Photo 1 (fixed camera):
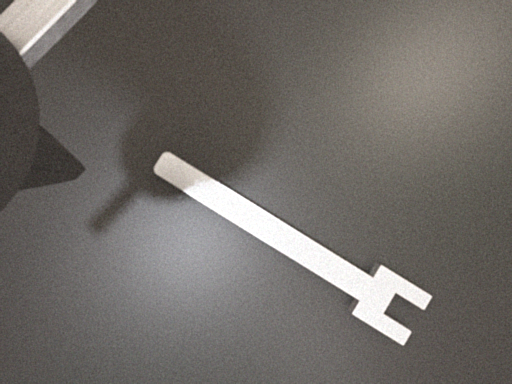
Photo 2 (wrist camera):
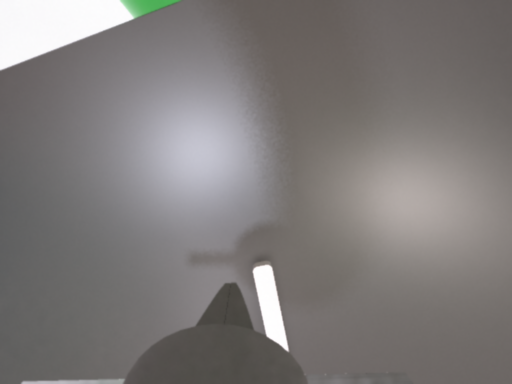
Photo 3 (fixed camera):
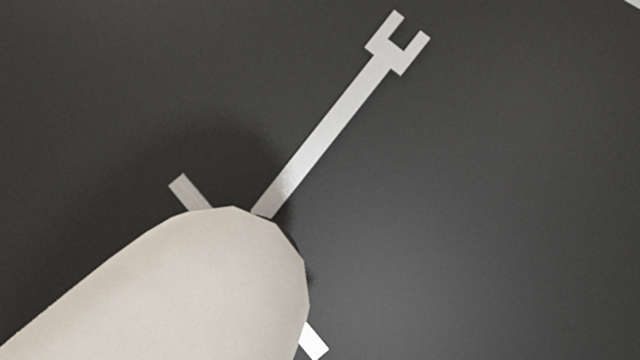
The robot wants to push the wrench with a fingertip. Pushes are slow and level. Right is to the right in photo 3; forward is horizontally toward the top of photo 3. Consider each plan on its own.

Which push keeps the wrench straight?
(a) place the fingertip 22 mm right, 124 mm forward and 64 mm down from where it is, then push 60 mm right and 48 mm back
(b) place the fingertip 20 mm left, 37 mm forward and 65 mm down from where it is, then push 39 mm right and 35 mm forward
(b)

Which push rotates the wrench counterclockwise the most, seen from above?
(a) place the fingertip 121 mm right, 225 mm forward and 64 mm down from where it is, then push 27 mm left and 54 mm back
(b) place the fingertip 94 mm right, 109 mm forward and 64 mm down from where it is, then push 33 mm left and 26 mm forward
(b)

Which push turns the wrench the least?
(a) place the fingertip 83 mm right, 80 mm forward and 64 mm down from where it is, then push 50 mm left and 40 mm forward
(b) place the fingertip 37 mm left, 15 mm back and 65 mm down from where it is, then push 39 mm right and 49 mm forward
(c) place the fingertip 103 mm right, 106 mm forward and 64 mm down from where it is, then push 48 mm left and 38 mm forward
(b)

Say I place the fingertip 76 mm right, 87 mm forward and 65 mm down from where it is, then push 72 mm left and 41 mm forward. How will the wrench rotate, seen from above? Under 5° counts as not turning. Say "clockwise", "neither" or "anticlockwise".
clockwise

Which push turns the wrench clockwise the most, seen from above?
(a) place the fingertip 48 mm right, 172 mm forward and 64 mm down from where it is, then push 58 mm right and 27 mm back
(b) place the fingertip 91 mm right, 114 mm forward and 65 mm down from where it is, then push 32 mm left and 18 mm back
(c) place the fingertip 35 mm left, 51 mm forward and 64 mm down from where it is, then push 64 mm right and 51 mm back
(a)

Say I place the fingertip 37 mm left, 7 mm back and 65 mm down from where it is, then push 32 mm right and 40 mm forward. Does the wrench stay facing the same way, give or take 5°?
Yes.

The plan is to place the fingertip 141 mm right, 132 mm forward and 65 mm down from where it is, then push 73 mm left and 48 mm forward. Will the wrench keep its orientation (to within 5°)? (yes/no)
no
